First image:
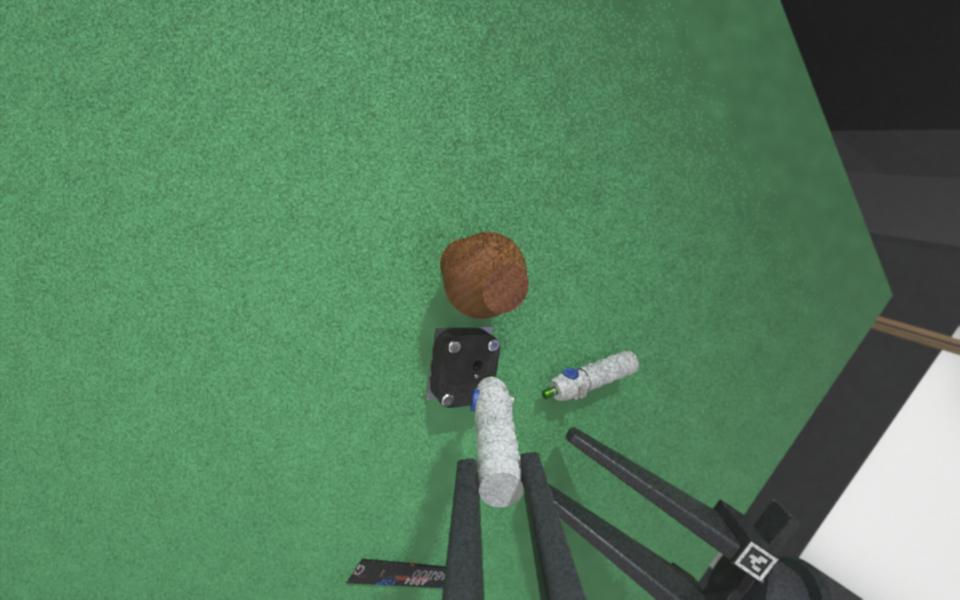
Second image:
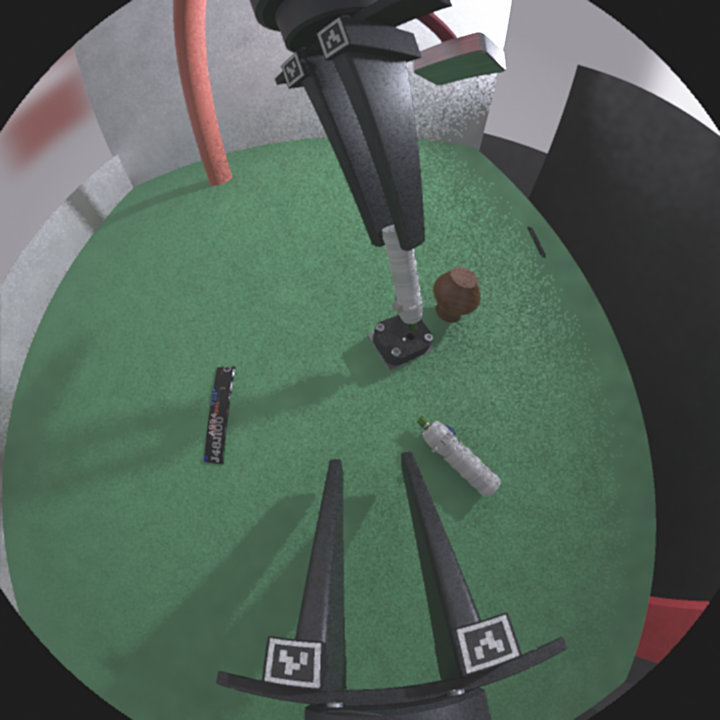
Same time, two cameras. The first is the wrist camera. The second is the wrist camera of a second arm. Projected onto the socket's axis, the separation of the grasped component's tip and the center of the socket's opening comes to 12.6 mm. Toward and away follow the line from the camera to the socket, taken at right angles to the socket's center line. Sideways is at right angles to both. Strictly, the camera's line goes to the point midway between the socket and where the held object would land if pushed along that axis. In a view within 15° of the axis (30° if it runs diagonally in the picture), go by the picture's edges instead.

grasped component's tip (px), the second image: (413, 328)
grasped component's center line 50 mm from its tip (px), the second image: (402, 262)
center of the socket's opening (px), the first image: (477, 365)
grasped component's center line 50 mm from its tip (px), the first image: (496, 446)
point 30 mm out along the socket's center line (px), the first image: (507, 390)
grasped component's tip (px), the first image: (489, 379)
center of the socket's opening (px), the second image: (410, 336)
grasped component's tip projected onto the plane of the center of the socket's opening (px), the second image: (409, 338)
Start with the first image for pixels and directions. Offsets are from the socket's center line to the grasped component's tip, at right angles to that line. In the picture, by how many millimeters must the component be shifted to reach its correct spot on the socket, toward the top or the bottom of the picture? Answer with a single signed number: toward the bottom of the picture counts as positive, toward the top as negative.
-1 mm
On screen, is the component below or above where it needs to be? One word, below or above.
below
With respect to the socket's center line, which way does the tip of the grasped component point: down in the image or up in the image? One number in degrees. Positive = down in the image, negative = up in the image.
-21
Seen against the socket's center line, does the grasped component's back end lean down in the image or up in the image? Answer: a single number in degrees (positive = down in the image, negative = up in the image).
21
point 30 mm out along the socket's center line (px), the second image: (421, 311)
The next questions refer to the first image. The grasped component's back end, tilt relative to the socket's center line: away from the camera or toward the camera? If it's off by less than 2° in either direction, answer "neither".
toward
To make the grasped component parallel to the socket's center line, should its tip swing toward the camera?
yes
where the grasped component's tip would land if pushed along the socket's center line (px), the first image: (478, 369)
